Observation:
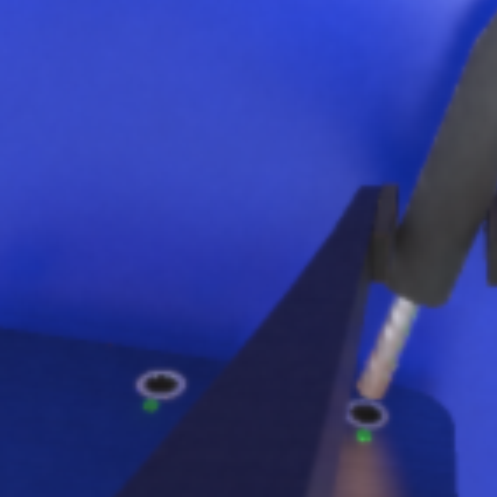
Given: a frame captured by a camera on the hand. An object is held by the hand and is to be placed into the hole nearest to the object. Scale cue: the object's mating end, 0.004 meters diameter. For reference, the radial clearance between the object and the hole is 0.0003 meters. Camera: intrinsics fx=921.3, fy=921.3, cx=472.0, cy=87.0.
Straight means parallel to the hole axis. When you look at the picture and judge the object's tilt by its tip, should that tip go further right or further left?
The tip should go further right.
